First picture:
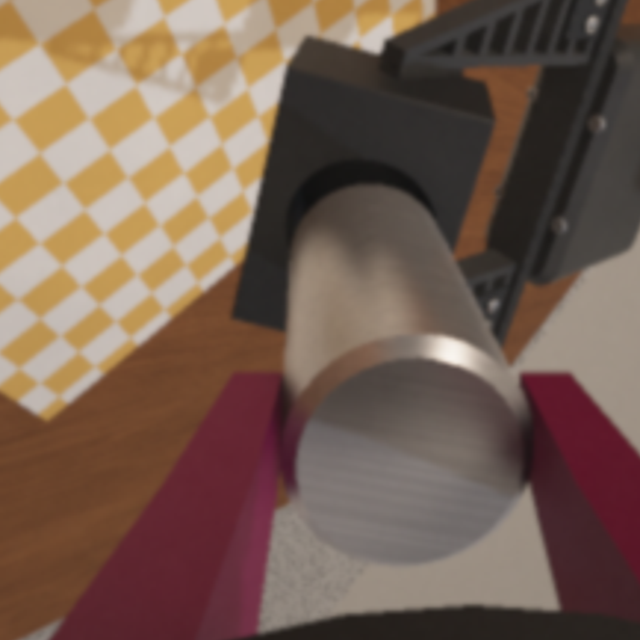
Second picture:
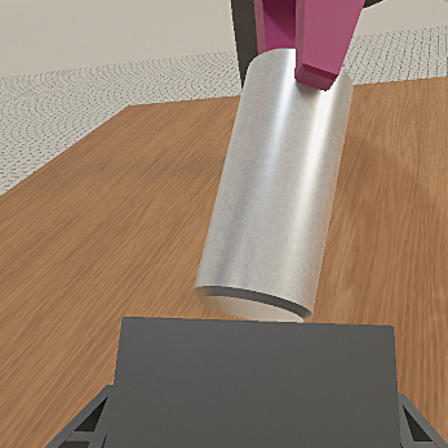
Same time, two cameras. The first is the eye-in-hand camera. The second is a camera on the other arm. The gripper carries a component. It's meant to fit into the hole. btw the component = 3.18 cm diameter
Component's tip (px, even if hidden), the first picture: x=366, y=256
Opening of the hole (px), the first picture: x=361, y=230
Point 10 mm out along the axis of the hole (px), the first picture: x=357, y=252
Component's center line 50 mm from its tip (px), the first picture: x=392, y=374
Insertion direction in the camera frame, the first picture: [0.07, -0.33, 0.94]
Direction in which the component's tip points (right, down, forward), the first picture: [-0.08, -0.20, 0.98]
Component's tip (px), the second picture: x=251, y=311
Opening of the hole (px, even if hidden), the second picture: x=255, y=342
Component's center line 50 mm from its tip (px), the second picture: x=287, y=142
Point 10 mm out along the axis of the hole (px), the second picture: x=257, y=305
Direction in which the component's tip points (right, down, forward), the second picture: [-0.19, 0.94, -0.29]
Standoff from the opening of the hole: 0.77 cm
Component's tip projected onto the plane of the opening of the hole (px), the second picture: x=250, y=339
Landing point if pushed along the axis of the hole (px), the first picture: x=369, y=239
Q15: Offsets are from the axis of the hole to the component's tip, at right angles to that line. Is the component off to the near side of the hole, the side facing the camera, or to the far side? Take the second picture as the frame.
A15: near
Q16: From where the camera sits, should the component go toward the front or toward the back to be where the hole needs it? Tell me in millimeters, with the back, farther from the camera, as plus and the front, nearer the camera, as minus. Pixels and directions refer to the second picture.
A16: +2.2 mm
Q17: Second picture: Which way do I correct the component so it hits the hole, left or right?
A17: right
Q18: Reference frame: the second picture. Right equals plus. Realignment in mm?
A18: 1.5 mm
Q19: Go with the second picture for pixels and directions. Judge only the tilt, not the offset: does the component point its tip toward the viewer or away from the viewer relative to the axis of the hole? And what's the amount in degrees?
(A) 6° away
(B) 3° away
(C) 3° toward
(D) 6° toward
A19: A
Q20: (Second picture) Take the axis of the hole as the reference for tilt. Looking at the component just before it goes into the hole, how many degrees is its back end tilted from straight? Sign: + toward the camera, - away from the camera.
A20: +6°
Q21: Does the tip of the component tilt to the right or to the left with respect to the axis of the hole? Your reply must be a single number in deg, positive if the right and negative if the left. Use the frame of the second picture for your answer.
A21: -10
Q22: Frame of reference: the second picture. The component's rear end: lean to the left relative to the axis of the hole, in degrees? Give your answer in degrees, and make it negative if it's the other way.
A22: -10
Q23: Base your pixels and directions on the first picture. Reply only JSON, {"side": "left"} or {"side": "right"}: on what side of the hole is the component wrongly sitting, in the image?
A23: {"side": "right"}
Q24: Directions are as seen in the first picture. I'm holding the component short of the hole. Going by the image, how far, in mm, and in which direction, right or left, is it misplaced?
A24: 2.0 mm, right
